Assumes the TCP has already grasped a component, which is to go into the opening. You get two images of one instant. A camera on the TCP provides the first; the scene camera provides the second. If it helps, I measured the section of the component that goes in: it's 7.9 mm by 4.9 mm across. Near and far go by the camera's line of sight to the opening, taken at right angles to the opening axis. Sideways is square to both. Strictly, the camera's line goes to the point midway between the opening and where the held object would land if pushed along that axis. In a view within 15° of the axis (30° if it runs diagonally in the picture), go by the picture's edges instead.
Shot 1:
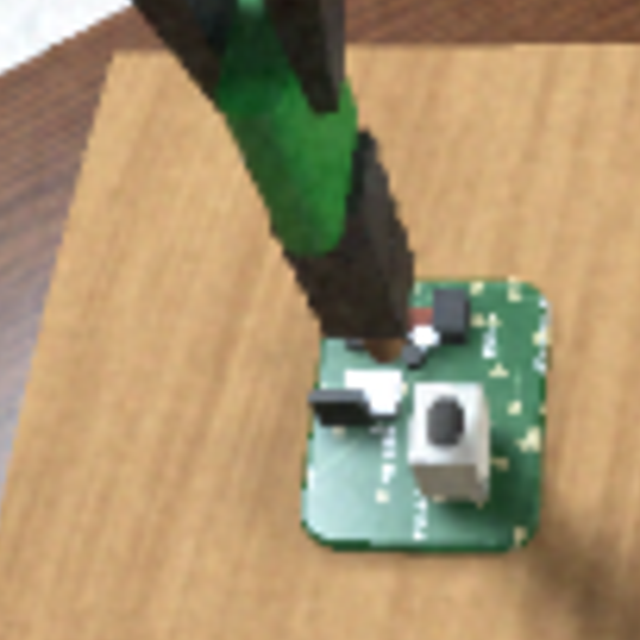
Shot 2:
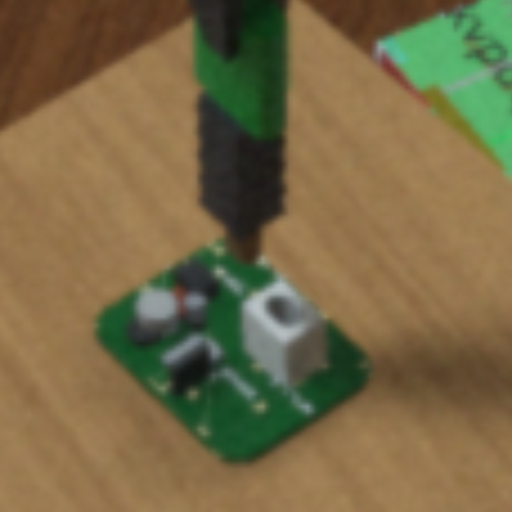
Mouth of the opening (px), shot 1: (444, 422)
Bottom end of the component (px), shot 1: (386, 338)
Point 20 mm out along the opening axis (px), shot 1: (422, 356)
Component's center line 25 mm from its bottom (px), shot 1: (348, 245)
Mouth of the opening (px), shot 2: (283, 310)
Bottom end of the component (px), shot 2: (242, 250)
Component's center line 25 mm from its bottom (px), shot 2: (241, 160)
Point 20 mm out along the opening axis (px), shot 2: (280, 238)
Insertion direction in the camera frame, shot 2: [0.01, 0.62, 0.79]
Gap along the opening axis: 17.5 mm
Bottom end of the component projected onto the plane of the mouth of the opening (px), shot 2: (246, 313)
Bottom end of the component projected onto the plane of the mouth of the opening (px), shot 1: (407, 396)

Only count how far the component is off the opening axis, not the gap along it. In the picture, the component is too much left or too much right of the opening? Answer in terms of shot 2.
Too much left

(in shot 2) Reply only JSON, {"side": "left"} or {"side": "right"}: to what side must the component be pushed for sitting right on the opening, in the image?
{"side": "right"}

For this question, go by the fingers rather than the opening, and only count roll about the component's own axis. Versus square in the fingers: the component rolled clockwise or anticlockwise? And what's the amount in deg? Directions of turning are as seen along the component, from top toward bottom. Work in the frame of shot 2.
Unclear from this view: somewhere between 14° clockwise and 13° anticlockwise. I'd look again from closer, or from another side.

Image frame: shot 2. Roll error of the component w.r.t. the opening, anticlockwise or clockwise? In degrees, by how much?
Unclear from this view: probably between 14° clockwise and 14° anticlockwise. I'd look again from closer, or from another side.

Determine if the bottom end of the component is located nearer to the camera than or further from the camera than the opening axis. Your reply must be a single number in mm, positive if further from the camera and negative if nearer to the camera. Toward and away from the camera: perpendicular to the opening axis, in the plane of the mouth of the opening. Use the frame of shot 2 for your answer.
-0.3

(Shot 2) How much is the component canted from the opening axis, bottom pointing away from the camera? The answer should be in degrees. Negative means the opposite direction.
2

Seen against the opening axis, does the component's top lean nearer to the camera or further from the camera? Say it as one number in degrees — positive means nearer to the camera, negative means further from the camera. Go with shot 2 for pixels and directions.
2
